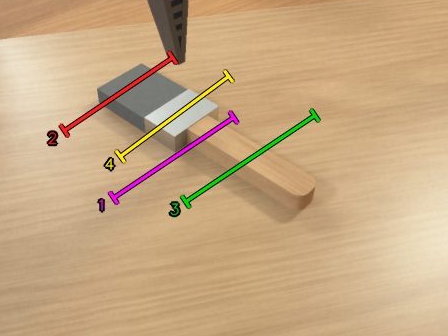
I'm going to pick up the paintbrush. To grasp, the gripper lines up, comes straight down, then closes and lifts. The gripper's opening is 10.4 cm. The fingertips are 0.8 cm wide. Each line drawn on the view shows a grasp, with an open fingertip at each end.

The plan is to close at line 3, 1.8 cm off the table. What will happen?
The fingers miss it, and close on air.
